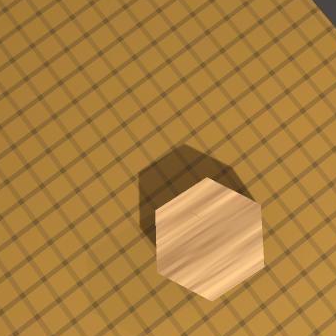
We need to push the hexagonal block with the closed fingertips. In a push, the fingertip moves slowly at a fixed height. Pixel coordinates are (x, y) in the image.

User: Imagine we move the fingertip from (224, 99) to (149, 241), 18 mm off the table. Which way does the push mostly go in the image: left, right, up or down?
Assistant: down

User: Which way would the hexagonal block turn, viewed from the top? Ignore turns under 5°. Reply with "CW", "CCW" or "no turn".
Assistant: CCW
